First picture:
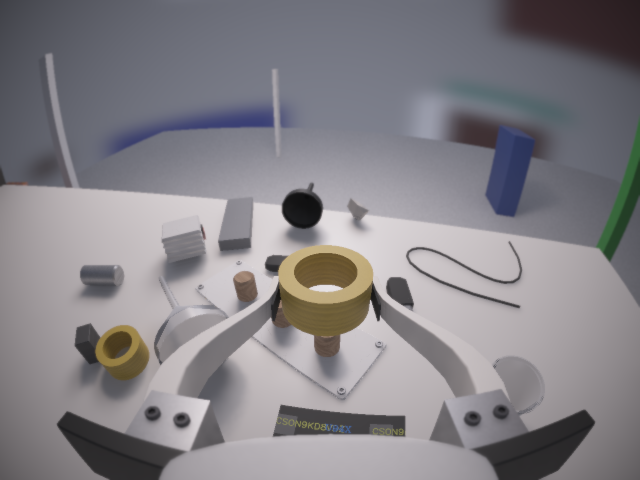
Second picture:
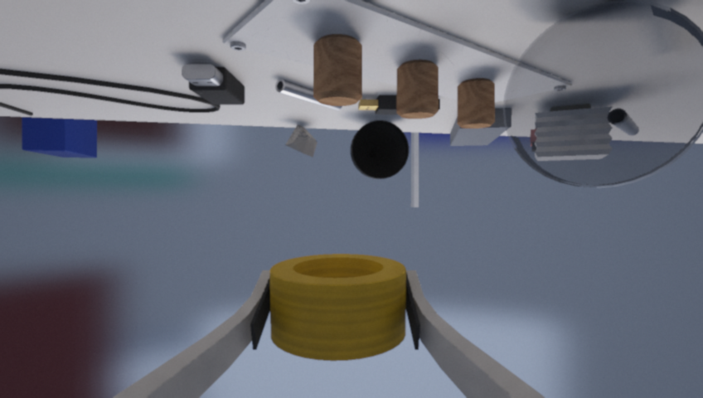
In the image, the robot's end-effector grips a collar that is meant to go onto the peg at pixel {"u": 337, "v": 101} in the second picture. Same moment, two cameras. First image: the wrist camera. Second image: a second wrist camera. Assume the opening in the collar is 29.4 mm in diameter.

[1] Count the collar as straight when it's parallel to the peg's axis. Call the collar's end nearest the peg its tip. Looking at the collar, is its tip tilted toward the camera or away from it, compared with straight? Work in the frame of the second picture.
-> toward
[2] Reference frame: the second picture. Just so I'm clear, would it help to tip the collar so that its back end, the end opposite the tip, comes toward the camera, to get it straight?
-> Yes
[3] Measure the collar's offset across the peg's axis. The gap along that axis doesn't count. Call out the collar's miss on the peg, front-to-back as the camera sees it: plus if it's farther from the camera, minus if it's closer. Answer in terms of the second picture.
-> -32.8 mm
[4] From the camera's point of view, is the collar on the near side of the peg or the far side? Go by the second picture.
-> The near side.
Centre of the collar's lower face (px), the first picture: (325, 303)
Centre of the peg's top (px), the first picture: (327, 329)
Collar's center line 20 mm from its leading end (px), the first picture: (325, 272)
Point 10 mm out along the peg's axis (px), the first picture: (327, 320)
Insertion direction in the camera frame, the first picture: [0.00, 0.84, 0.54]
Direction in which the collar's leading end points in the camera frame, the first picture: [0.00, 0.86, 0.51]
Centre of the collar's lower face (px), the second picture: (338, 266)
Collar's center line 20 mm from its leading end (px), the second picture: (338, 326)
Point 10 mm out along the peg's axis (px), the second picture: (337, 126)
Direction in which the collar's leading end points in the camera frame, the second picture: [0.00, -1.00, -0.05]
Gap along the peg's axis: 61.3 mm
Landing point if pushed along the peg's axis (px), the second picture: (338, 78)
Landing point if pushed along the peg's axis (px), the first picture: (325, 367)
